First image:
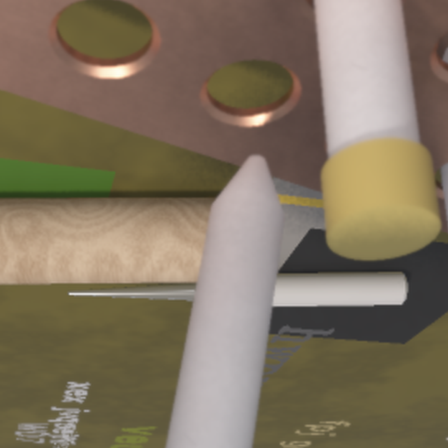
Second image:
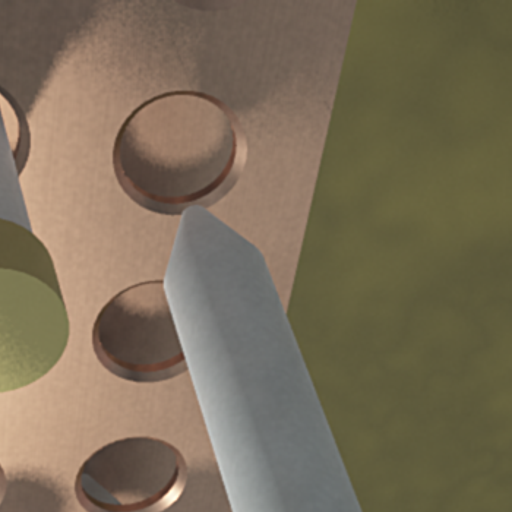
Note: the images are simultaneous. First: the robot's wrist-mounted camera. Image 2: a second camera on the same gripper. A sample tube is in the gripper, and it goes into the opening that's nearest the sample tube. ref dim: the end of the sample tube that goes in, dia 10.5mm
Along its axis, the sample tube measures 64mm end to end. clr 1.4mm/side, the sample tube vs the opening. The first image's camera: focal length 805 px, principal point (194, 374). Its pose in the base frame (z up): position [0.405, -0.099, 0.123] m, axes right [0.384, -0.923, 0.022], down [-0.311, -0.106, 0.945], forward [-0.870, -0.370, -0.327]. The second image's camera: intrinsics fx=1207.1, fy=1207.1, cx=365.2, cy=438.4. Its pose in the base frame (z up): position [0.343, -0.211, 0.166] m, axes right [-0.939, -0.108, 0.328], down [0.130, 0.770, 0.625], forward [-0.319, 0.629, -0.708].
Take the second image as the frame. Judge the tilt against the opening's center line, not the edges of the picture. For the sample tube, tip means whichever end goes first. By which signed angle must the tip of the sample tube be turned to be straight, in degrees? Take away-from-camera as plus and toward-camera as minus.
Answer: +11°
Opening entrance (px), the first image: (250, 94)
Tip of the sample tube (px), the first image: (256, 161)
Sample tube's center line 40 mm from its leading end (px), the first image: (214, 415)
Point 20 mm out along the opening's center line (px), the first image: (256, 209)
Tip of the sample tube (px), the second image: (194, 214)
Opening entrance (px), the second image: (180, 155)
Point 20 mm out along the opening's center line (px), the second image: (224, 245)
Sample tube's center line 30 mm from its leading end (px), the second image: (269, 431)
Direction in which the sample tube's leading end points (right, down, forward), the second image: [-0.31, -0.76, 0.57]
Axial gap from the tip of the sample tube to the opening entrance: 13 mm
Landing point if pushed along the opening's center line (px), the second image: (168, 158)
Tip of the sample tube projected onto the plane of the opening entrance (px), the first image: (252, 88)
